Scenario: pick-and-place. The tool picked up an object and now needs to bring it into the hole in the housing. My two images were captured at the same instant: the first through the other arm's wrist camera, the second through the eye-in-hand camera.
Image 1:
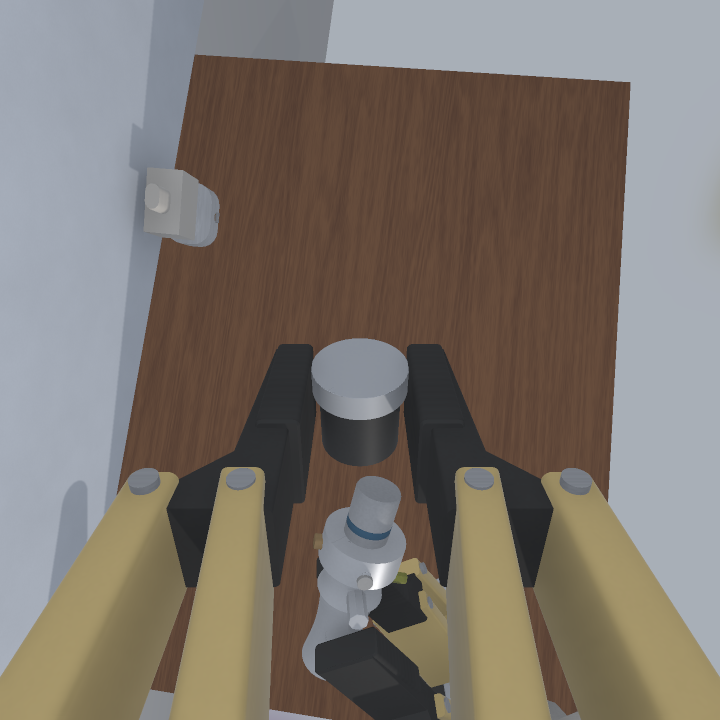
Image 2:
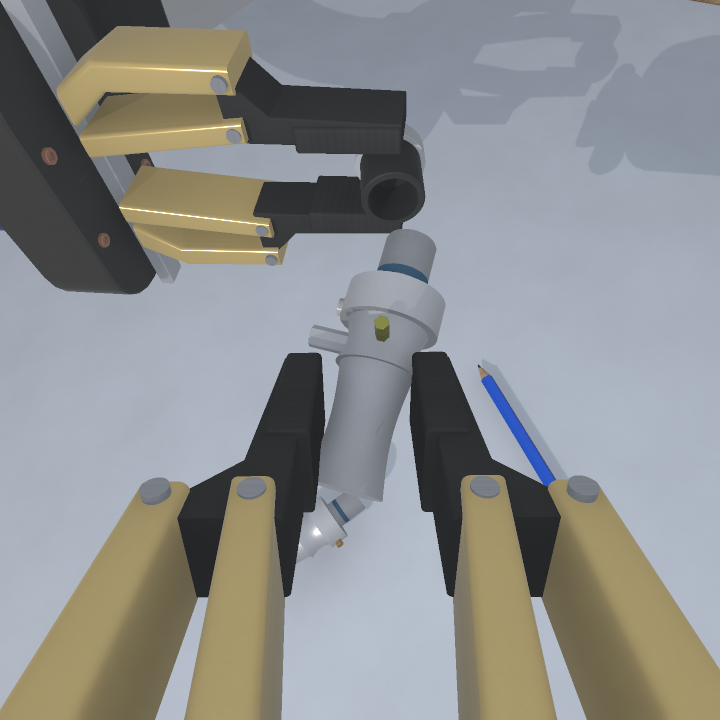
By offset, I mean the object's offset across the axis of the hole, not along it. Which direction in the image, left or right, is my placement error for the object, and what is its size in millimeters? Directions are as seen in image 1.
Right, 6 mm

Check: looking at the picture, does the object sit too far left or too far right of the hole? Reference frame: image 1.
Too far right

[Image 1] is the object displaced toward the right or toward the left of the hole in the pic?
toward the right

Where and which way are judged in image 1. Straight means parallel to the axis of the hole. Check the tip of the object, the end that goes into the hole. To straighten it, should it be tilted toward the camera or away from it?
Toward the camera

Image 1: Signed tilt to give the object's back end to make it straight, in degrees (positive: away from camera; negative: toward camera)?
+18°

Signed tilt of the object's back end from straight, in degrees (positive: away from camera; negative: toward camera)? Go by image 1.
-18°

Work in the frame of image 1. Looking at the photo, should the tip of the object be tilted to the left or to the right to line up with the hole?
To the left.

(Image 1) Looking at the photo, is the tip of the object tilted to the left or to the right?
To the right.

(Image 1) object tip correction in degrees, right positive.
-13

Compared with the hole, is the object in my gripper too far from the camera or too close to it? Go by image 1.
It's too far from the camera.
